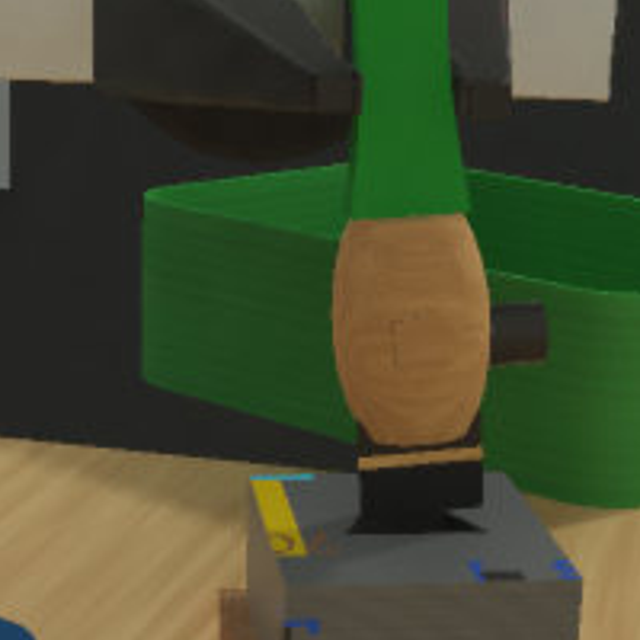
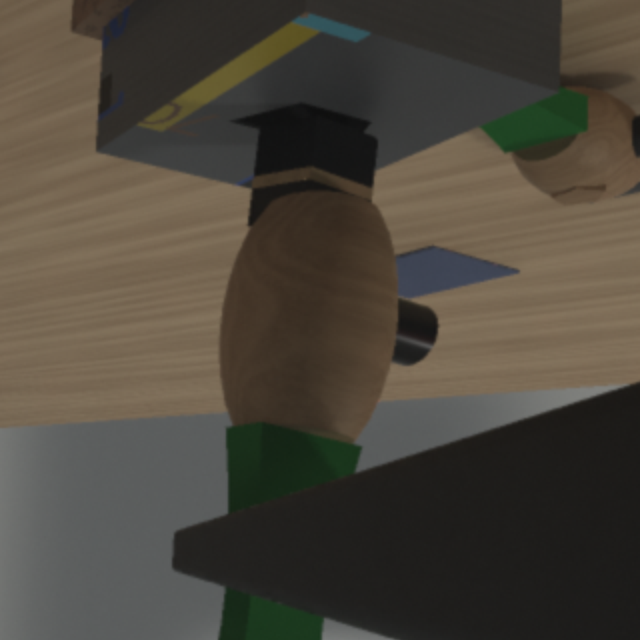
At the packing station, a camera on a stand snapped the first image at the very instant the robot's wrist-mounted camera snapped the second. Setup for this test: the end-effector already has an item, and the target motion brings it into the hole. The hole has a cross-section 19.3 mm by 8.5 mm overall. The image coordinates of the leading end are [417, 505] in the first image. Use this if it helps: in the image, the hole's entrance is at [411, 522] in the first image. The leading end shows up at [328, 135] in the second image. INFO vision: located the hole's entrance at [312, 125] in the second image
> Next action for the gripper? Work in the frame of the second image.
Tilt the item's back end 4° right and 3° to the far side, pivoting on its leading end. Shift the item 2.1 mm left and 0.6 mm to the far side. Then push it straight in.
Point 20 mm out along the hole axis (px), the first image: [418, 381]
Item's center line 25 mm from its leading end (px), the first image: [411, 329]
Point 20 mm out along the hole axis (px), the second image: [305, 271]
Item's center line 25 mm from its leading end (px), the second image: [307, 317]
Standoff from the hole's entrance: 1.8 mm
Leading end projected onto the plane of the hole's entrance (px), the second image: [329, 122]
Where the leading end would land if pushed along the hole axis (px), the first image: [417, 517]
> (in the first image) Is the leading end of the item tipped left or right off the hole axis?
Right
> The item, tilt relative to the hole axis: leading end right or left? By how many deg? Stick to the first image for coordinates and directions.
5° right
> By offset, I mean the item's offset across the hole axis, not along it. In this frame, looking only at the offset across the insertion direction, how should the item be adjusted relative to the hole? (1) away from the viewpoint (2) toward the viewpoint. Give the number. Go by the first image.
2
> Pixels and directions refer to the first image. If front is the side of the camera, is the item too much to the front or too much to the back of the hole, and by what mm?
Too much to the back, 2.1 mm.
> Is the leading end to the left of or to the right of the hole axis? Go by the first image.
Right
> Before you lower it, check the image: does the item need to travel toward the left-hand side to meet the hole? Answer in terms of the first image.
Yes
